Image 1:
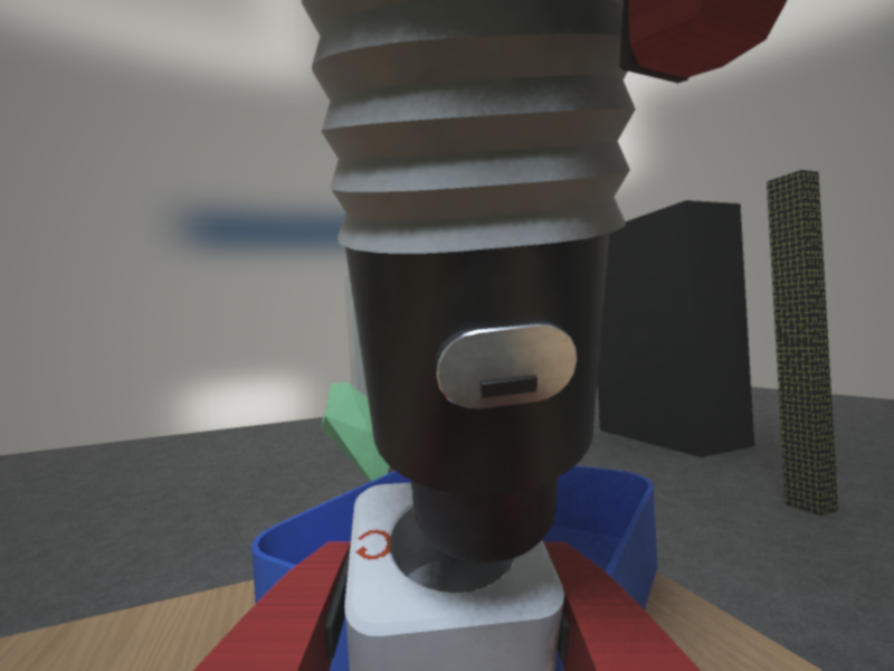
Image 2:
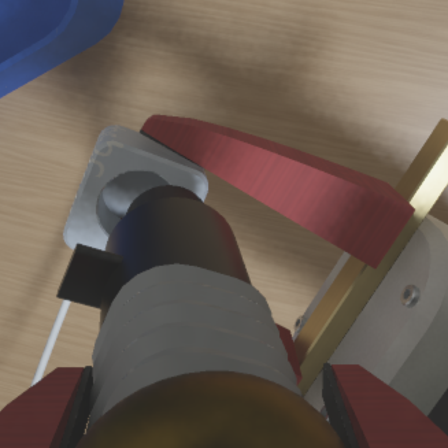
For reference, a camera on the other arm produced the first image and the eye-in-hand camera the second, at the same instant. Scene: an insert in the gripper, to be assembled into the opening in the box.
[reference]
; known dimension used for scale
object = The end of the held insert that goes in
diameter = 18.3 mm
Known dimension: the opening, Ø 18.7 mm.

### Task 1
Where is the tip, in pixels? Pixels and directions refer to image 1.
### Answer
(484, 506)
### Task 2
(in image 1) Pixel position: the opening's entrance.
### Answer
(453, 536)
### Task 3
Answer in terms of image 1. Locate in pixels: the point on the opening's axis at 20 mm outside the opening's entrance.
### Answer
(456, 416)
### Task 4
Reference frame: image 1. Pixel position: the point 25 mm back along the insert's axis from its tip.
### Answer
(477, 331)
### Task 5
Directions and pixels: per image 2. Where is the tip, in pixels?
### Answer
(166, 221)
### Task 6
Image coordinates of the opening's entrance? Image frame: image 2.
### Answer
(138, 209)
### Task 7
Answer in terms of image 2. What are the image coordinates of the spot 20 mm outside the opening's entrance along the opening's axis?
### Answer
(137, 248)
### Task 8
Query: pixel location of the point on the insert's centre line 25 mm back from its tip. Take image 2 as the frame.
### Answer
(176, 294)
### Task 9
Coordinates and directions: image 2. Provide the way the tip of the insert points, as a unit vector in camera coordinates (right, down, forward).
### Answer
[-0.13, -0.31, 0.94]
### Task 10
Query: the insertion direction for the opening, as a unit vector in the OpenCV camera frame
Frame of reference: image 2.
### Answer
[-0.10, -0.21, 0.97]
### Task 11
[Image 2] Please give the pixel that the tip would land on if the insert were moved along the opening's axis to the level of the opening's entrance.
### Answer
(165, 205)
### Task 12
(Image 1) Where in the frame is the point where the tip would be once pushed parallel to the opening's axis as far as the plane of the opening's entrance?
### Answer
(481, 563)
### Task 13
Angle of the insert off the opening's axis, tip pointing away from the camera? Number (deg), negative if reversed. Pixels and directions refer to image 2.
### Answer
-6
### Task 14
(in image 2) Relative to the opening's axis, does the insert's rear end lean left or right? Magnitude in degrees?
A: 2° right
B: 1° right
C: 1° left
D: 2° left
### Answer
A
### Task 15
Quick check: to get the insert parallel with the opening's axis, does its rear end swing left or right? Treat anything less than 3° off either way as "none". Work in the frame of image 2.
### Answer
none
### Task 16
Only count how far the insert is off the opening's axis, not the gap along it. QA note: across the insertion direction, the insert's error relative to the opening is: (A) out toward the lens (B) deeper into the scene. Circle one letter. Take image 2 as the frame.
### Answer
A
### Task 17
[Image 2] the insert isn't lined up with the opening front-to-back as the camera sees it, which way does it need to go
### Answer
back, away from the camera
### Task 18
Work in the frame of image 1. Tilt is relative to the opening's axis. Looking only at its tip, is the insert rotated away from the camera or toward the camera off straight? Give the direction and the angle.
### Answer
Away from the camera, 5°
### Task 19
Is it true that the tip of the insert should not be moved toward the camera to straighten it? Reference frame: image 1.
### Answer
No
